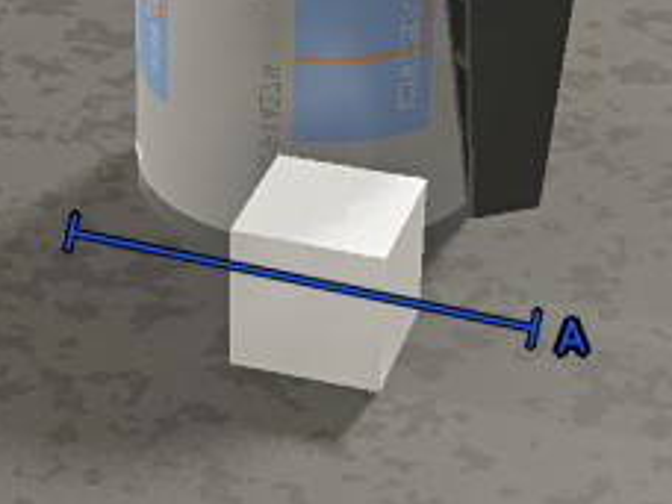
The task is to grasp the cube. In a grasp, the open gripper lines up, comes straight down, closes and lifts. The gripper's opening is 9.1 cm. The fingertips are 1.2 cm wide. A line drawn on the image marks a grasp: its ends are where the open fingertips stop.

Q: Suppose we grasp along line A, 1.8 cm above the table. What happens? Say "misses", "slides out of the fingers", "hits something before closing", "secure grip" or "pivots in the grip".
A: secure grip
